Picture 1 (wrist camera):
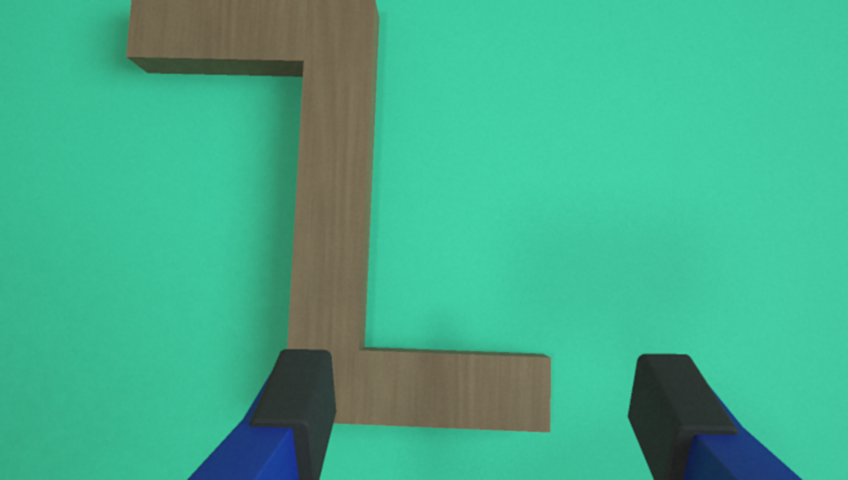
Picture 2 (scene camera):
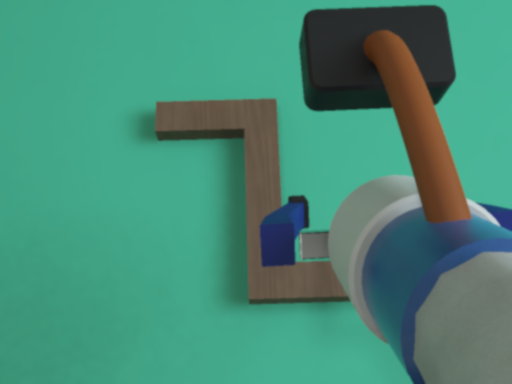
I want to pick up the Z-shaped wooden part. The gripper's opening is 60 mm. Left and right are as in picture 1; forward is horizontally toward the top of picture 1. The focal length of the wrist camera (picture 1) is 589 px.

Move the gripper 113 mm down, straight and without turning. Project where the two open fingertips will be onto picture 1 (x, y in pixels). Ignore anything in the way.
(386, 343) and (539, 345)

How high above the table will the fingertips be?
10 mm

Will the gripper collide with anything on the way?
Yes
